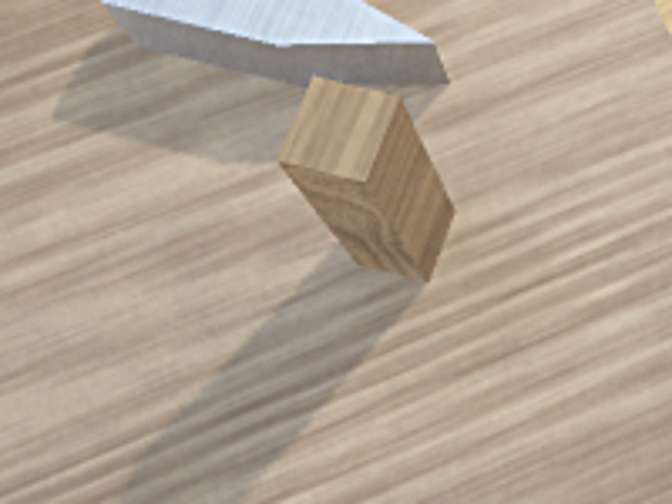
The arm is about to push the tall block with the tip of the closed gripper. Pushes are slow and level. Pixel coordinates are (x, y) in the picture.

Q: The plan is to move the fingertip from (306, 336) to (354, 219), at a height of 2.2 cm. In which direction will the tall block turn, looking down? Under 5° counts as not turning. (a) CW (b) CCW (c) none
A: a

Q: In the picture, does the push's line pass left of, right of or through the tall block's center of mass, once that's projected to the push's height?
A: Left of it

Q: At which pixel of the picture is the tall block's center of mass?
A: (376, 188)

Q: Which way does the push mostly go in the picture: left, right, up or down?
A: up
